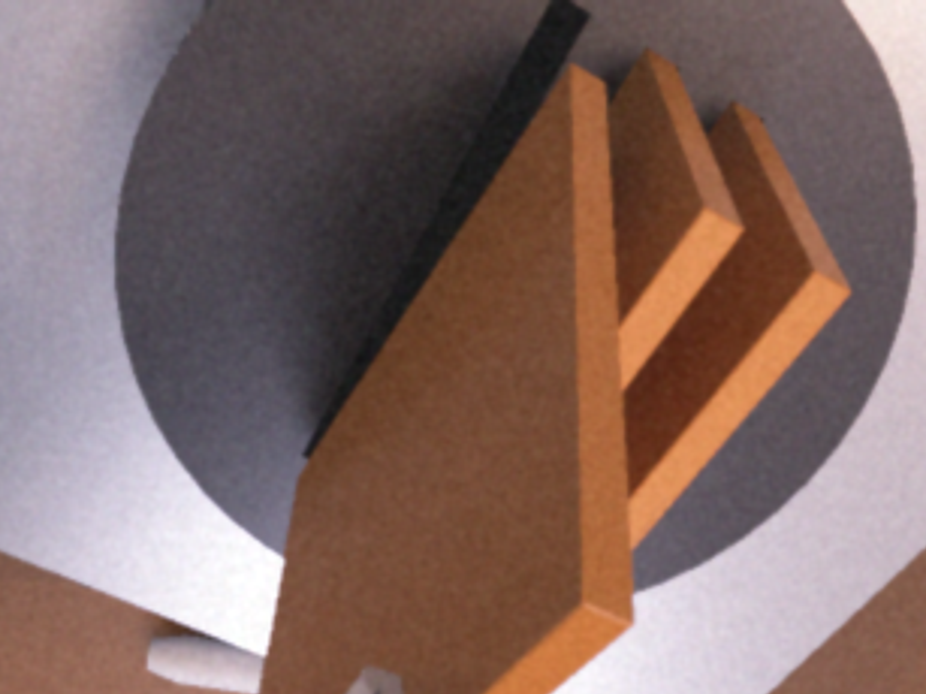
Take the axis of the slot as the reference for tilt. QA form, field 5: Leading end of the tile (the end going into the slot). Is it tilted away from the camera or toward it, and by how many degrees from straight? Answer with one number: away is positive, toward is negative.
-9°
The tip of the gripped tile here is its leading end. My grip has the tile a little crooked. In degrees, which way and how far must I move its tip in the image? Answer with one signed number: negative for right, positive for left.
2°
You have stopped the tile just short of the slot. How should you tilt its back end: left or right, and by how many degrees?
Right, 2°
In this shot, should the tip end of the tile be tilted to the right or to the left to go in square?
It should be tilted to the left.
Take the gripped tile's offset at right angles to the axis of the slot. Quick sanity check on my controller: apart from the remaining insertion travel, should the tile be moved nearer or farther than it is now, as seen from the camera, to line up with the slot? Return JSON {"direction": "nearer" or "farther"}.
{"direction": "nearer"}
